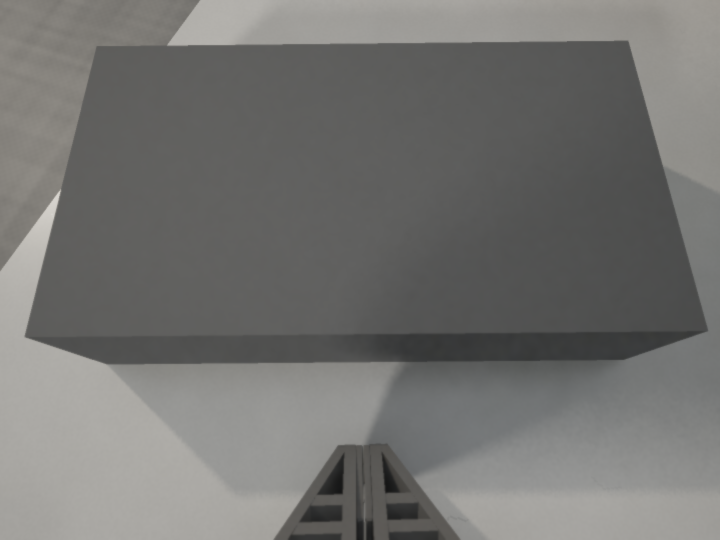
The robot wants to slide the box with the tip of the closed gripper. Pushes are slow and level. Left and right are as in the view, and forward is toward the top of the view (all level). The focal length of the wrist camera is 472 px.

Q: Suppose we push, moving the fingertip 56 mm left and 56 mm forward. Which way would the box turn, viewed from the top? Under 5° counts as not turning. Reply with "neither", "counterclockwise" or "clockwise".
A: clockwise

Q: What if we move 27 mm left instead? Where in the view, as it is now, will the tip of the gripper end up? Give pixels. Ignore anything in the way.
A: (234, 470)
